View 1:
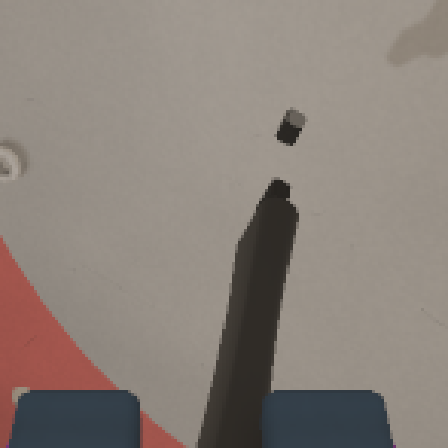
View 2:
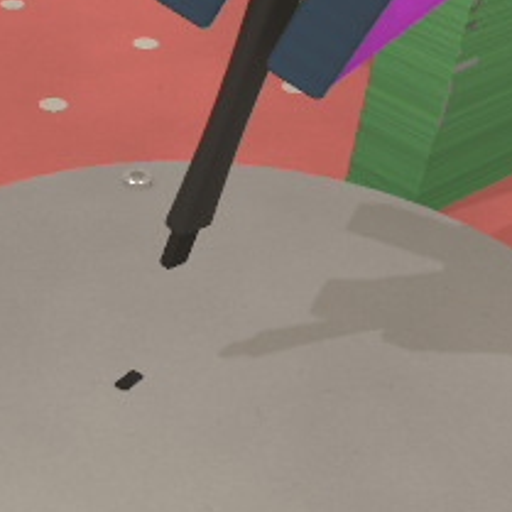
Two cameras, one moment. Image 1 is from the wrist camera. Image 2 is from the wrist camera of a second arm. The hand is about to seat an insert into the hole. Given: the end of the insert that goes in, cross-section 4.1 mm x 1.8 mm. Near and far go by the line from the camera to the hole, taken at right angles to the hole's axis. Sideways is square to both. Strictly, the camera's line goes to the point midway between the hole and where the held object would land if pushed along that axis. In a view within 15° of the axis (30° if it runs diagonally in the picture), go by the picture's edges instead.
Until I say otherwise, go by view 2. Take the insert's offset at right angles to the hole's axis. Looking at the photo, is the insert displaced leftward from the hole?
No

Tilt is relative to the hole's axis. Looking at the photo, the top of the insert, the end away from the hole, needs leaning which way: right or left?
left

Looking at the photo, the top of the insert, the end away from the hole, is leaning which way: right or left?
right

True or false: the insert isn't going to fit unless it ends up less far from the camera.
True

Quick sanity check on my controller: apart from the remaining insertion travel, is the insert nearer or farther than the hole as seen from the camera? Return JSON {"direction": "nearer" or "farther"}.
{"direction": "farther"}
